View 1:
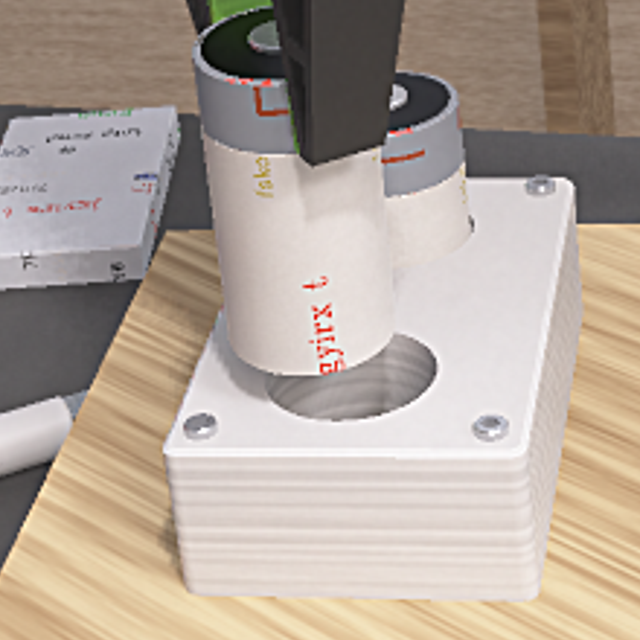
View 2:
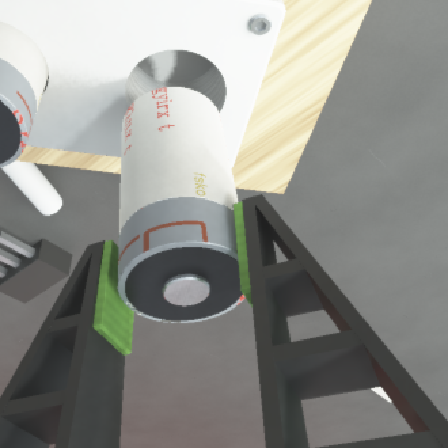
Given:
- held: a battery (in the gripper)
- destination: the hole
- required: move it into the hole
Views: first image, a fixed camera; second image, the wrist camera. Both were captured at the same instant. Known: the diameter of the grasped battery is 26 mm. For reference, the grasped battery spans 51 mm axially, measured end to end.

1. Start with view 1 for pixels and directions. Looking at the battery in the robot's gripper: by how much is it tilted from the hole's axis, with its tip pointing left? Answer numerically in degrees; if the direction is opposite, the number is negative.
1

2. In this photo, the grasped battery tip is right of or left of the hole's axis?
Left

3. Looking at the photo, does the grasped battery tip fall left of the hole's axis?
Yes

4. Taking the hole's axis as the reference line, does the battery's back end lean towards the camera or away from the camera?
Towards

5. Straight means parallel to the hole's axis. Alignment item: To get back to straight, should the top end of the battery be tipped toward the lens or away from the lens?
The top end should be tipped 3° away from the lens.

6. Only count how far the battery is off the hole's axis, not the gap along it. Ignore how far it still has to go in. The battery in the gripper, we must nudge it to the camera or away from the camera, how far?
To the camera, 1.4 mm.

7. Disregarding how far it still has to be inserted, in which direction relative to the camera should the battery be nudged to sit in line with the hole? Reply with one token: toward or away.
toward
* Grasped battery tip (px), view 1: [312, 329]
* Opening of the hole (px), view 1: [351, 373]
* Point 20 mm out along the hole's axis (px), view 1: [337, 261]
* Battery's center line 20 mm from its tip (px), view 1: [300, 218]
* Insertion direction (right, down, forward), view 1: [0.12, 0.90, 0.43]
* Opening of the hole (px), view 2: [175, 94]
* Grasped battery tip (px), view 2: [171, 128]
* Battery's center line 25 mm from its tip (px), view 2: [177, 195]
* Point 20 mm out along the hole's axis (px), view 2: [176, 142]
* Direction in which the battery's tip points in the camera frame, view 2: [-0.07, -0.67, 0.74]
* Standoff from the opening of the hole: 7.9 mm
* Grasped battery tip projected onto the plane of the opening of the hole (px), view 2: [171, 110]
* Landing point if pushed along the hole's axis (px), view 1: [318, 373]

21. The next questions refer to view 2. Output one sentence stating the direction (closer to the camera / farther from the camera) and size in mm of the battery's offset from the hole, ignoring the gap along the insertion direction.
The battery is 5.2 mm farther from the camera.
